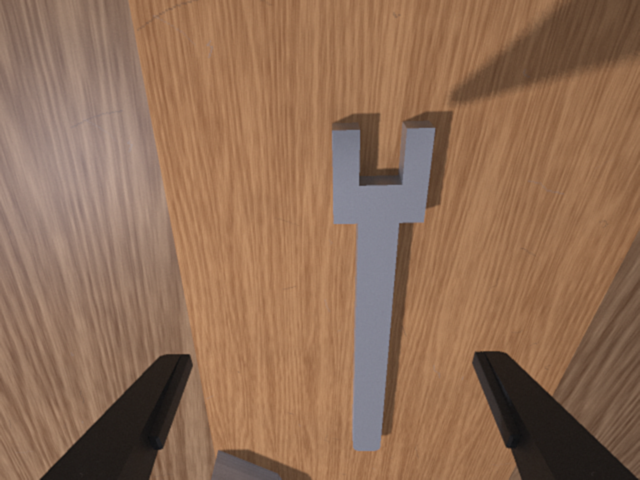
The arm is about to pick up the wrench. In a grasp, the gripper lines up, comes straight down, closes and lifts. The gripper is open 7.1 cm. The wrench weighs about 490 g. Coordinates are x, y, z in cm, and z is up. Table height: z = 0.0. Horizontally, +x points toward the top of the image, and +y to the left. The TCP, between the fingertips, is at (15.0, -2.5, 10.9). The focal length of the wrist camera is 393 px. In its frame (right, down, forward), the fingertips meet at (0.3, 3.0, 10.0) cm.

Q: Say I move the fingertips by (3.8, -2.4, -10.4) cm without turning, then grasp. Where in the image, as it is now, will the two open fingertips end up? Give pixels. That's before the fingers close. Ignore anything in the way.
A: (303, 108) and (470, 104)

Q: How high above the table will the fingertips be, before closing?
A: 0.5 cm

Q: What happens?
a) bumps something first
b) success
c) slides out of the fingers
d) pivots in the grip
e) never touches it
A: e

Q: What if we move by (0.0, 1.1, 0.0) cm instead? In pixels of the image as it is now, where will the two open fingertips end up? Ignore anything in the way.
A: (148, 358) and (427, 355)

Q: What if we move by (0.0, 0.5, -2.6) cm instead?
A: (201, 292) and (430, 289)

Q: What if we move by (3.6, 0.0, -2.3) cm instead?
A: (194, 190) and (472, 184)

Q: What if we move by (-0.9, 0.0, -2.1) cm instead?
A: (216, 325) and (445, 322)
